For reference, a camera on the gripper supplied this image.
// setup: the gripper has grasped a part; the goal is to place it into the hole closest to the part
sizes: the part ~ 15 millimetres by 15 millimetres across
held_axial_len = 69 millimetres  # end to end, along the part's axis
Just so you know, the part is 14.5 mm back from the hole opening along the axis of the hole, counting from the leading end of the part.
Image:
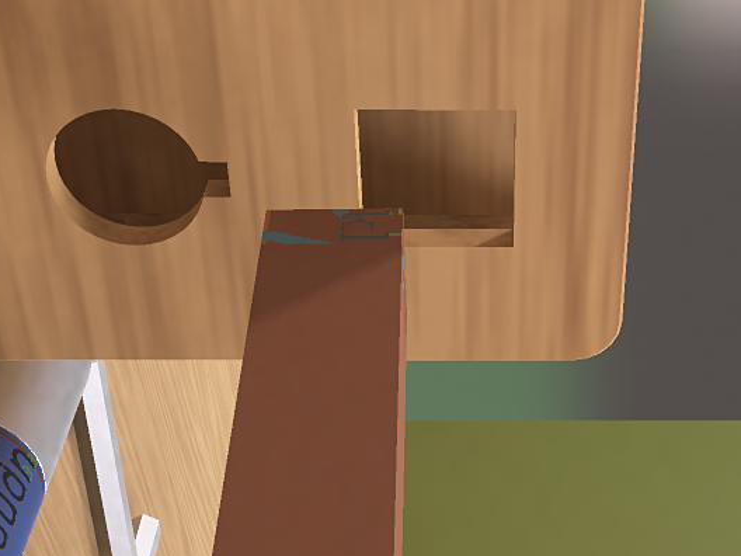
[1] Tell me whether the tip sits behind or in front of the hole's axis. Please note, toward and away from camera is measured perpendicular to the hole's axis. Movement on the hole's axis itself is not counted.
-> Behind
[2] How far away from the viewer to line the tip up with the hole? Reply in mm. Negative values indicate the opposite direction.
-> -3.7
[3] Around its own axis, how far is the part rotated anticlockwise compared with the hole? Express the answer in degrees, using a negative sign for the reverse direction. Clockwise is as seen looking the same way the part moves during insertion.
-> 0
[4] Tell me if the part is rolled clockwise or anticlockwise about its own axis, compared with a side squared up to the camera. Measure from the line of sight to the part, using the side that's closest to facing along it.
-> Anticlockwise
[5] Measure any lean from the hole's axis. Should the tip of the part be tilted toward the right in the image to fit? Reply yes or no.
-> yes
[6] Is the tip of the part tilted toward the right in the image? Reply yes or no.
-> no
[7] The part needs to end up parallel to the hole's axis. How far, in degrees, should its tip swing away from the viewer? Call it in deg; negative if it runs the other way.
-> 2
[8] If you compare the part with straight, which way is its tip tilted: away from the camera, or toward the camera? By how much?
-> Toward the camera, 2 degrees
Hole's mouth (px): (436, 180)
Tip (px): (338, 263)
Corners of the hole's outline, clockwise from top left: (353, 109), (515, 110), (513, 247), (361, 246)
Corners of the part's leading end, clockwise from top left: (266, 208), (403, 206), (407, 314), (277, 316)
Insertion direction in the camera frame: [-0.02, -0.59, 0.81]
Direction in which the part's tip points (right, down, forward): [-0.05, -0.62, 0.78]
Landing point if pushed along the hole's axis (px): (348, 197)
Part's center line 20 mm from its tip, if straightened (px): (323, 369)
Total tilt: 3°
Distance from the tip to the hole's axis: 11.0 mm
